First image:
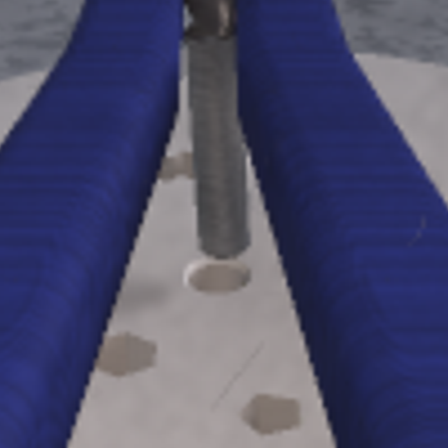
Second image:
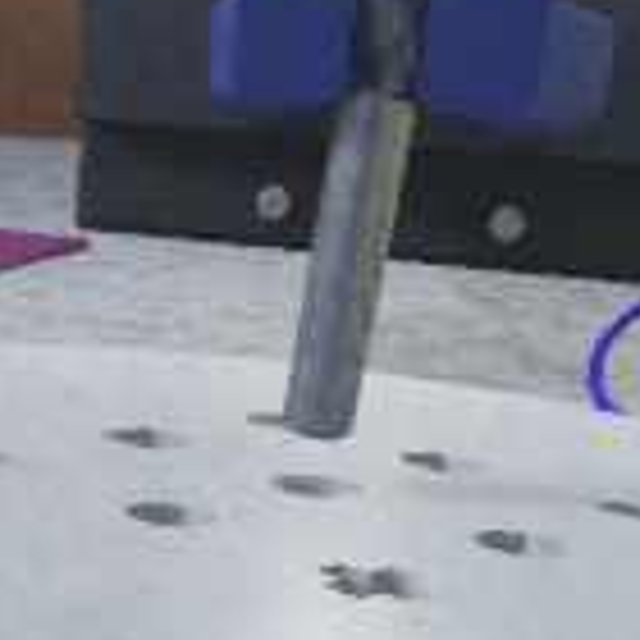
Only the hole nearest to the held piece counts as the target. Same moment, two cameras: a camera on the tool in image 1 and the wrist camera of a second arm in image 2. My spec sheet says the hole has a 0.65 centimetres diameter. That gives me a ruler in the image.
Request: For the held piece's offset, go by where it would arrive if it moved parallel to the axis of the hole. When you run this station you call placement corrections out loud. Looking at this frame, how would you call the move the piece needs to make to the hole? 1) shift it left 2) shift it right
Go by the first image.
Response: 1
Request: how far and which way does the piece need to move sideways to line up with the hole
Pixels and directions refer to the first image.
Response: 0.8 mm left
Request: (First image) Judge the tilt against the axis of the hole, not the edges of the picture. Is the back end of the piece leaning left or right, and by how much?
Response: Left, 3.1°
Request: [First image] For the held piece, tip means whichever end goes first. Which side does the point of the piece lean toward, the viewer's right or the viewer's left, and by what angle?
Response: The viewer's right, 3.1°
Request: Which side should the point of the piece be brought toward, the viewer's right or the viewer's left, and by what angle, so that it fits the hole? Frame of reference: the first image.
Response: The viewer's left, 3.1°
